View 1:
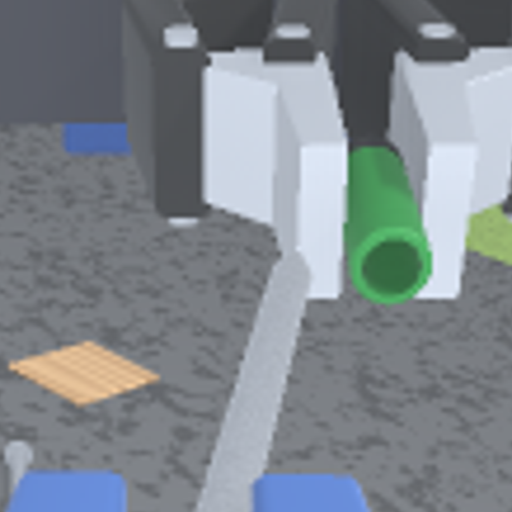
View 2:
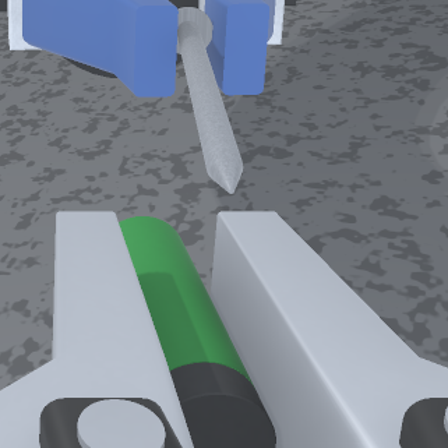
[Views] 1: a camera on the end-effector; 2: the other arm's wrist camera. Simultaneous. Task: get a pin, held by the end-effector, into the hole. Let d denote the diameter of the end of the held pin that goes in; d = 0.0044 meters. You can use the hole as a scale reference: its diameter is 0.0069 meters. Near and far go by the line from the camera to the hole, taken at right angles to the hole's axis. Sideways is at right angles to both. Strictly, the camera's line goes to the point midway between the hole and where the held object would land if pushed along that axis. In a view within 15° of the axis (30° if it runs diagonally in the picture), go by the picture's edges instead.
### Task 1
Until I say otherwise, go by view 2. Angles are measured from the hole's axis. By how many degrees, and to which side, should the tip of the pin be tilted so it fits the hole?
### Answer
10° to the right

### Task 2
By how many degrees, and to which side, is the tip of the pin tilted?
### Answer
10° to the left

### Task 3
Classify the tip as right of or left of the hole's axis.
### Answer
right

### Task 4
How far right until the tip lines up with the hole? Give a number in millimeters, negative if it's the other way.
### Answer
-12
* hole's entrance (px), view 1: (391, 268)
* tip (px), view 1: (297, 252)
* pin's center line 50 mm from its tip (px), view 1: (230, 491)
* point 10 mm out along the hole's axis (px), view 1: (401, 308)
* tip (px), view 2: (231, 191)
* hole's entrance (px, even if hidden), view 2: (139, 254)
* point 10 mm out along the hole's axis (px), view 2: (124, 213)
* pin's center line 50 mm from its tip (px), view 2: (196, 61)
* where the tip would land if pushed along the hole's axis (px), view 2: (248, 215)
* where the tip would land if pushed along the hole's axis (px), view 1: (294, 229)

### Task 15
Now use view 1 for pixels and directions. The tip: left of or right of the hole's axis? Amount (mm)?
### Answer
left, 10 mm

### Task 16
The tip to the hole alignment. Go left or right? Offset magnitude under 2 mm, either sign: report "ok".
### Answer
right
